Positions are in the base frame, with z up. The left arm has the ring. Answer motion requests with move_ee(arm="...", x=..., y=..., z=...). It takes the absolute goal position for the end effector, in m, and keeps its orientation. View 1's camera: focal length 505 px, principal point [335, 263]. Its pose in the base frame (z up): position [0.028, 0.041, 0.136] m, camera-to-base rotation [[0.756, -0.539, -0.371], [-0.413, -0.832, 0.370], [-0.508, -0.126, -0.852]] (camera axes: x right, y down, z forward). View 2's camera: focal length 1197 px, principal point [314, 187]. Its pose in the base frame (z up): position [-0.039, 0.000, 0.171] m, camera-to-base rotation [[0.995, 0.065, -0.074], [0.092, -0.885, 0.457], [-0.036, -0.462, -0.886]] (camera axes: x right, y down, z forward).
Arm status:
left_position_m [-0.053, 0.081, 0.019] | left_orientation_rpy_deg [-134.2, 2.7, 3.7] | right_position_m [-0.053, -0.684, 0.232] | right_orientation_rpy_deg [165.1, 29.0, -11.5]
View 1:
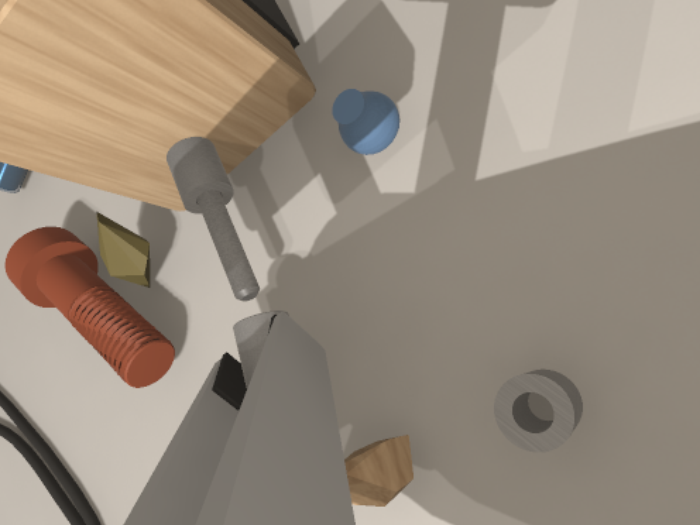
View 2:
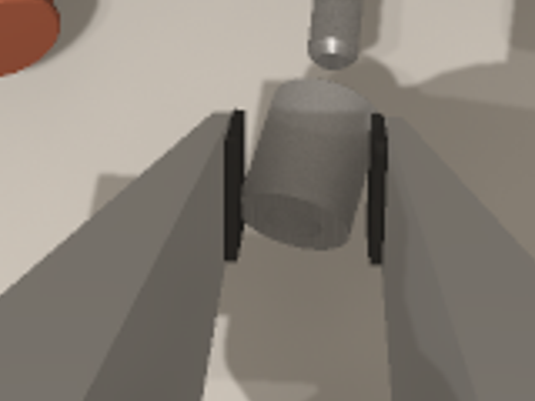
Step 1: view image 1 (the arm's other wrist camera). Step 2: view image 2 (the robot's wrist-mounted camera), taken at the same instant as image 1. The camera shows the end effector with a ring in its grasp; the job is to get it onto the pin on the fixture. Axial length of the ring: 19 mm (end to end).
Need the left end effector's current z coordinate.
0.019 m
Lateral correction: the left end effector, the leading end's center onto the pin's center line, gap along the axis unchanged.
move_ee(arm="left", x=-0.053, y=0.081, z=0.020)
